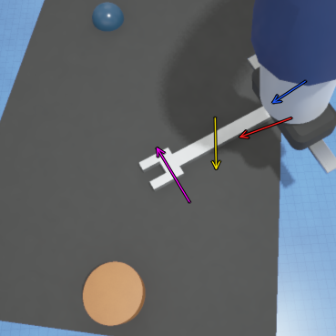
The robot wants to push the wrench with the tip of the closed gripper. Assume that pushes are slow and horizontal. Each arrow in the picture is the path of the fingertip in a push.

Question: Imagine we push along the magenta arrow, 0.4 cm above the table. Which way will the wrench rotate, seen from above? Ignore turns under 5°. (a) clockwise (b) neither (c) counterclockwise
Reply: a
